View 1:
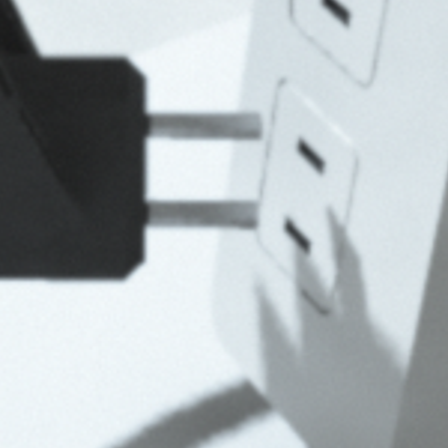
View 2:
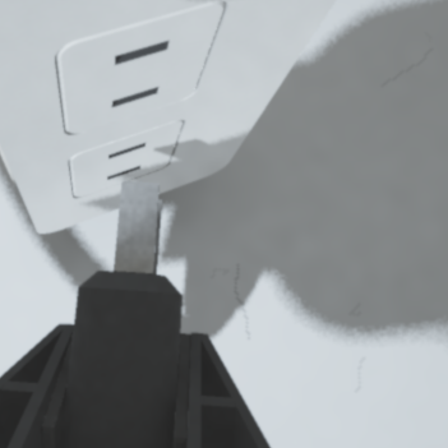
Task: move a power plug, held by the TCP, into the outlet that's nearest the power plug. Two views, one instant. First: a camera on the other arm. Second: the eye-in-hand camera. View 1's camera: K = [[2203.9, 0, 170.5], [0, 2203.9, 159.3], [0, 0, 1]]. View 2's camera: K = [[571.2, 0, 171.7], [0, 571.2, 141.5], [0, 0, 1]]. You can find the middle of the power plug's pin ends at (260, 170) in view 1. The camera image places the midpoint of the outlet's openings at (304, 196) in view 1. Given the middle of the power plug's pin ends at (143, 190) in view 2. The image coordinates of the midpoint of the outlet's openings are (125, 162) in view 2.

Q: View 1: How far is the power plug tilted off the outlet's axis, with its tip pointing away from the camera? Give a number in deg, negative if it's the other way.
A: -24
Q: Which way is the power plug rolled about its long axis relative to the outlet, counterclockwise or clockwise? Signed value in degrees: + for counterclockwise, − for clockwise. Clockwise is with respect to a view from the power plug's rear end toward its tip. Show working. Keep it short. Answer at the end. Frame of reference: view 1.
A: Across its tip, its midline runs from (258, 219) to (262, 121)
Matched to the outlet, that would run from (258, 215) to (262, 124)
So it's rolled about 9° counterclockwise
Final answer: 9
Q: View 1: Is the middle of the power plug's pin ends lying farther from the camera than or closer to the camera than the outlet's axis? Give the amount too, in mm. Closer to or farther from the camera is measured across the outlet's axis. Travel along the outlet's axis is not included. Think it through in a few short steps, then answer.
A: View 1: tip at (260, 170), outlet at (304, 196)
View 2: tip at (143, 190), outlet at (125, 162)
Let g be the gap along the axis, d the offset away from view 1's camera, and s the offset downward in view 1
s ≈ -4.4 mm
In view 1 it looks 5.1 mm out along the axis: 0.87 g + 0.49 d = 5.1
In view 2 it looks 1.1 mm across the axis (right is positive): -0.9 d + 0.43 s = 1.1
Solving: g = 7.7 mm, d = -3.3 mm
Final answer: Closer, 3.3 mm
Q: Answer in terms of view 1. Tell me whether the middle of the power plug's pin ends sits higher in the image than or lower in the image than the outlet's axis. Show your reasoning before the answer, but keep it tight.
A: Tip at (260, 170), outlet at (304, 196)
Gap along the axis ≈ 7.8 mm
Pushed straight in, it lands at (310, 162)
Its miss has a component of 32.4 px up in the image
Scale that way ≈ 7.4 px/mm
Offset = 32.4 / 7.4 = 4.4 mm
Final answer: Higher
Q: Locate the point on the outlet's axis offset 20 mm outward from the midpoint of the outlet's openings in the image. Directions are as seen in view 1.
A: (173, 219)
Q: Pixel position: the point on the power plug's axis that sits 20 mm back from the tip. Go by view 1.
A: (110, 169)
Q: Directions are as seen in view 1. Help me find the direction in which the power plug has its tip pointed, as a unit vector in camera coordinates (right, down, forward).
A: [1.00, 0.01, 0.03]
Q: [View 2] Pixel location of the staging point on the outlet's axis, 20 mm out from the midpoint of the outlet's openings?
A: (164, 260)
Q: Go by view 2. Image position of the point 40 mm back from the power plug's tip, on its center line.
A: (123, 437)
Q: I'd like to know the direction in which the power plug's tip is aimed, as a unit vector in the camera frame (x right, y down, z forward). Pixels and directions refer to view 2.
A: [0.07, -0.96, 0.29]
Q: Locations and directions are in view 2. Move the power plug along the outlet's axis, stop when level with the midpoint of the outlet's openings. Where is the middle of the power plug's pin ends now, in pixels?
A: (128, 152)
